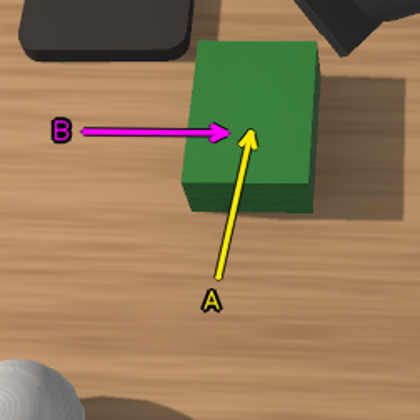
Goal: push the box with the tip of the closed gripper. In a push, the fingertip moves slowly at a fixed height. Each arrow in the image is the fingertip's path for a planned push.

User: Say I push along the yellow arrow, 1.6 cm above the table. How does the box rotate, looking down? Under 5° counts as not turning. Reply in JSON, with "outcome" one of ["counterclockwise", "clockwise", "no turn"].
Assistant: {"outcome": "no turn"}
